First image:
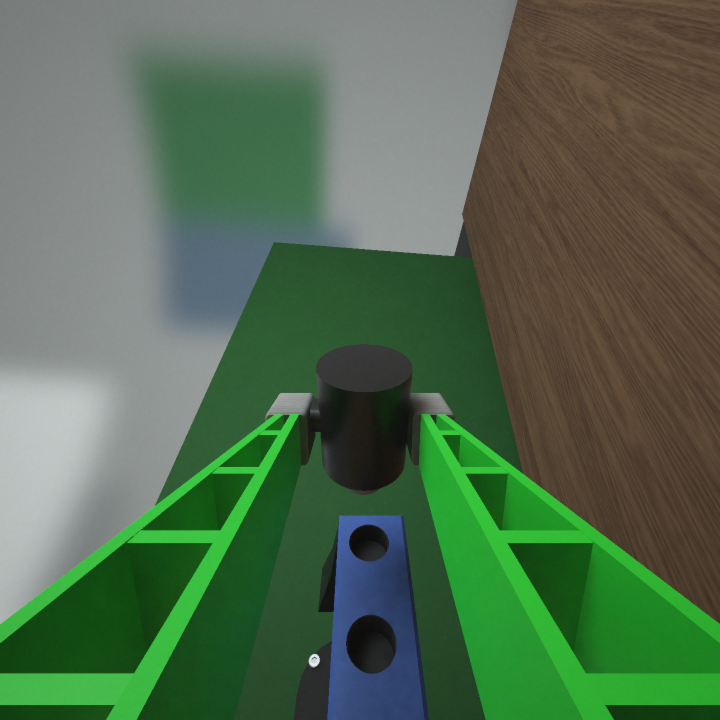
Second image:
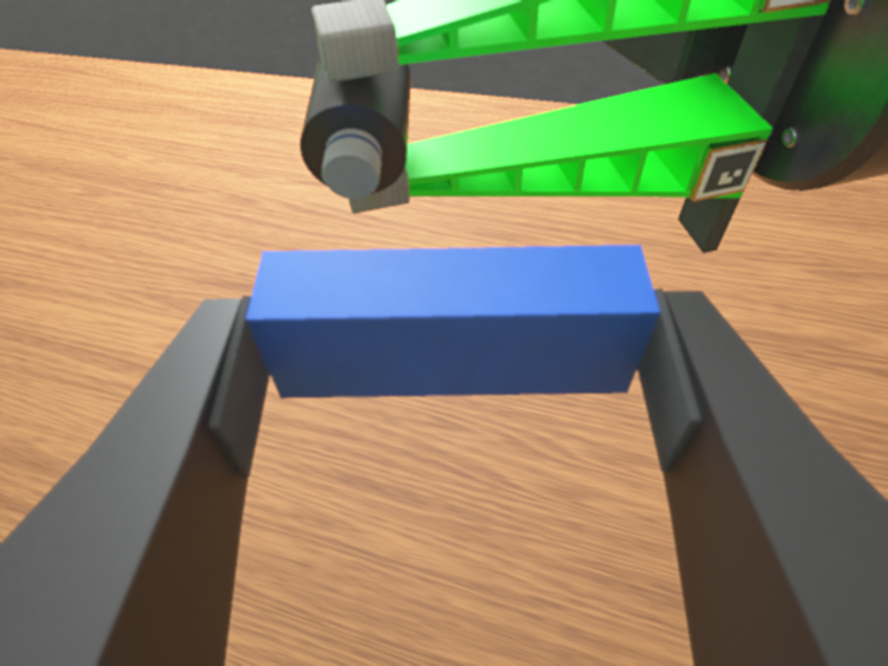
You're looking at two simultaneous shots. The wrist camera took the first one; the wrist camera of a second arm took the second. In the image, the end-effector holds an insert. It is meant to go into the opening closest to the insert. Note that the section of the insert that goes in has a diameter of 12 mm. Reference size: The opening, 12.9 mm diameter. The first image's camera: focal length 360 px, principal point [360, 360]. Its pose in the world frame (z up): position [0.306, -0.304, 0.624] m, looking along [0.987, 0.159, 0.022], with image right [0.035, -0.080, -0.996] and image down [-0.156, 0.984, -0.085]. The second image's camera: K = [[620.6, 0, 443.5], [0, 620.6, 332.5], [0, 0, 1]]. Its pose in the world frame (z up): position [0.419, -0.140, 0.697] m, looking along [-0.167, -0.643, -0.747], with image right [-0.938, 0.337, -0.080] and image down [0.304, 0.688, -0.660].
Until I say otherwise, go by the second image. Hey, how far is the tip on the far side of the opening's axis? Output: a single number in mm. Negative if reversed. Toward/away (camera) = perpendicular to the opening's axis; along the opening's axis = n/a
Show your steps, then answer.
The second image: tip at [350, 177], opening at [339, 286]
The first image: tip at [363, 479], opening at [368, 542]
Let g be the gap along the axis, d the offset away from the second image's camera, and s the offset to the right in the second image
s ≈ -0.7 mm
In the second image it looks 22.9 mm out along the axis: 0.75 g - 0.66 d = 22.9
In the first image it looks -2.0 mm across the axis (right is positive): 0.96 d + 0.28 s = -2.0
Solving: g = 28.9 mm, d = -1.9 mm
Final answer: -1.9
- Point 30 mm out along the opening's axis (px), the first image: [370, 477]
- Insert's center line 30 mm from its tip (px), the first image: [364, 395]
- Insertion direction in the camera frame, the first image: [0.00, 0.88, 0.48]
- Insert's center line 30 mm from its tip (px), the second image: [361, 98]
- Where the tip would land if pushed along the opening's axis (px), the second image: [336, 279]
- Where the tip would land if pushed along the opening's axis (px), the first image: [363, 541]

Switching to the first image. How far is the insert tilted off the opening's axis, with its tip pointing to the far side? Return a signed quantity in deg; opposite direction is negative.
0
